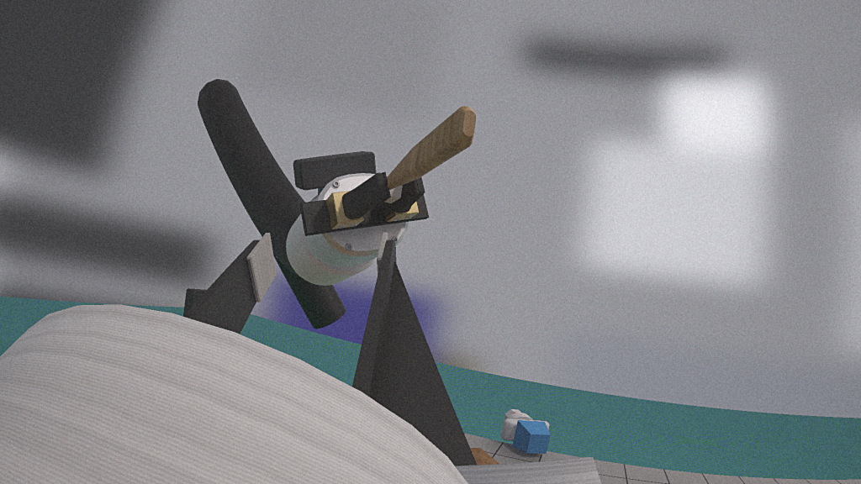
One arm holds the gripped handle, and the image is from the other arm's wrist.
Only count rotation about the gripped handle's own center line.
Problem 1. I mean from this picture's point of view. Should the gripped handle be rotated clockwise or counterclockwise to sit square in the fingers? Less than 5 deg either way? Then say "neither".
Counterclockwise
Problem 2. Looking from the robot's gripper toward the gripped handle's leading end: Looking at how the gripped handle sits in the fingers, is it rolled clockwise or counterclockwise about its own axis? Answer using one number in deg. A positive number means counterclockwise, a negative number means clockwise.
+19
